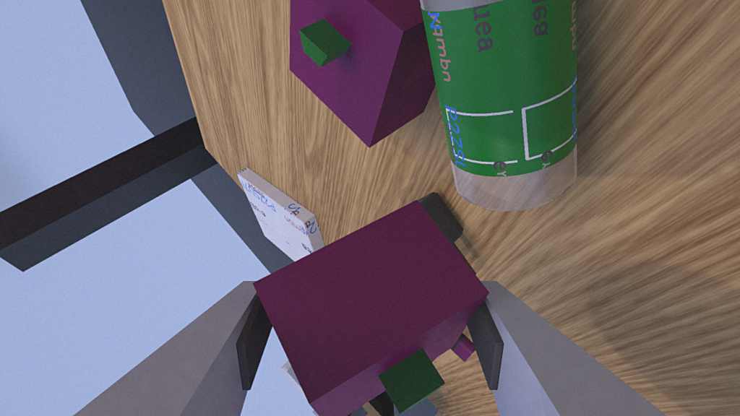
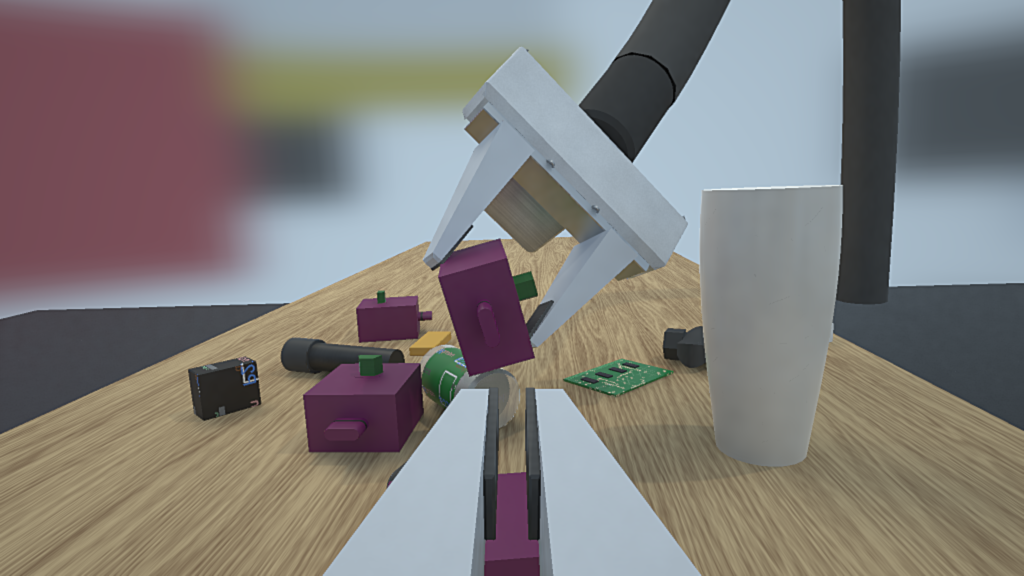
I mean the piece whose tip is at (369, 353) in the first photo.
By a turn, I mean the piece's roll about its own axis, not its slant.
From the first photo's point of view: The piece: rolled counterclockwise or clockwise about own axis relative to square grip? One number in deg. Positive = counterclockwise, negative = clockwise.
+31
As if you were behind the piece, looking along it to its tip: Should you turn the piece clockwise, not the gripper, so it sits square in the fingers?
yes
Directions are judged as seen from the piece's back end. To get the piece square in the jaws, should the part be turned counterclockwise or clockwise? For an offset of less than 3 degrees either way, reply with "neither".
clockwise
